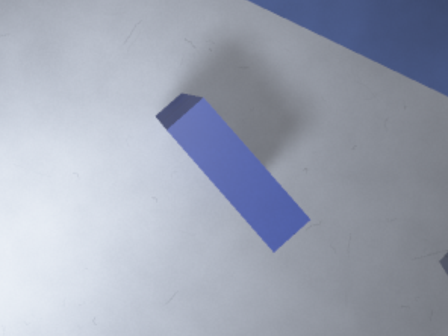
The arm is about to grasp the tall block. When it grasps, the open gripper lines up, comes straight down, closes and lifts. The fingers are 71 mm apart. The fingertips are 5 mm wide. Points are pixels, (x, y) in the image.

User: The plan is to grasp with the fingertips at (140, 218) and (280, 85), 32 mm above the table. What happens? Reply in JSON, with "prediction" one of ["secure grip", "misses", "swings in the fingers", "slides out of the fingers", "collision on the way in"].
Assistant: {"prediction": "secure grip"}
